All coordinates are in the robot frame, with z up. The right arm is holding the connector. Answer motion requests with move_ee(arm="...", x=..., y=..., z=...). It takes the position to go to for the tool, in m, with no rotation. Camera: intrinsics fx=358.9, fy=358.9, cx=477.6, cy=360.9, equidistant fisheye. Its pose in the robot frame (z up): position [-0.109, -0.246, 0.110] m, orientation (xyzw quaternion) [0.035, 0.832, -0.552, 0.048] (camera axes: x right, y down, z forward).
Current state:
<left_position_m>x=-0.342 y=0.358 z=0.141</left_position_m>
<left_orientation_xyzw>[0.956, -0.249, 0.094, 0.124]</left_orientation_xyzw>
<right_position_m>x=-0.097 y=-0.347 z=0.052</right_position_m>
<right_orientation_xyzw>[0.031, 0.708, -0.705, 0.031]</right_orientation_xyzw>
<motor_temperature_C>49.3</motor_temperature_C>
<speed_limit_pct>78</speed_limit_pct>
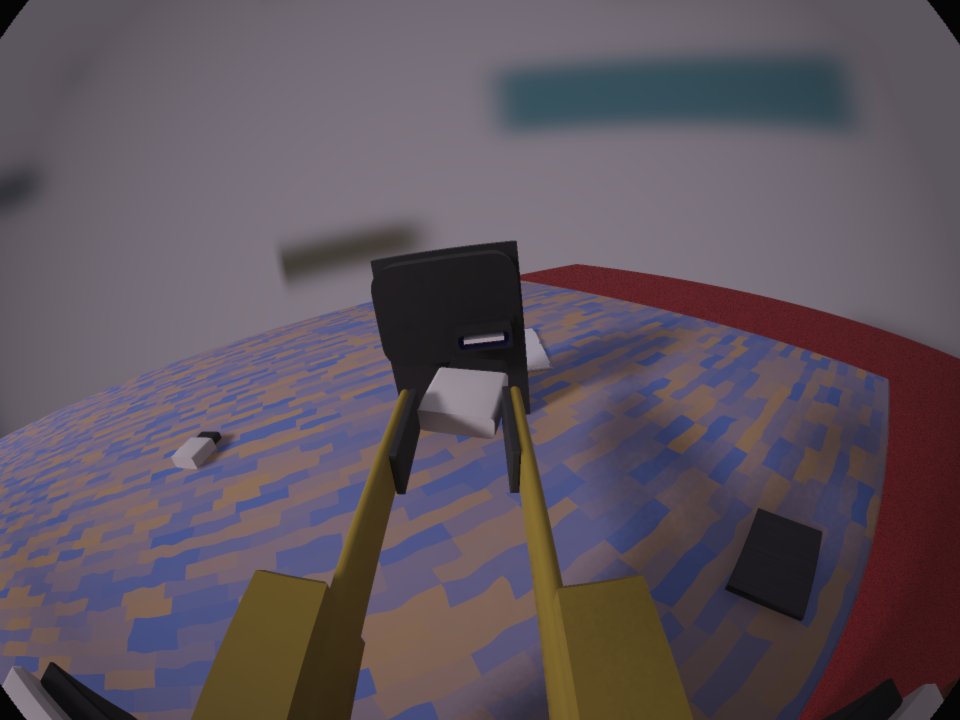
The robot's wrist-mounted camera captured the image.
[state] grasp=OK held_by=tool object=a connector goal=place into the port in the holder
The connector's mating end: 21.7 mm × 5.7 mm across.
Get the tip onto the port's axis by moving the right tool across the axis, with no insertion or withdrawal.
move_ee(arm="right", x=-0.099, y=-0.347, z=0.055)
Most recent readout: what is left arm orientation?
[0.956, -0.249, 0.094, 0.124]
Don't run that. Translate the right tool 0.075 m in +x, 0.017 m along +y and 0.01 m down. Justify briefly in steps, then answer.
Now at x=-0.097 y=-0.347 z=0.052
Move by x=0.075 y=0.017 z=-0.010
x: -0.097 + 0.075 = -0.022
y: -0.347 + 0.017 = -0.330
z: 0.052 - 0.010 = 0.042
Final answer: move_ee(arm="right", x=-0.022, y=-0.330, z=0.042)
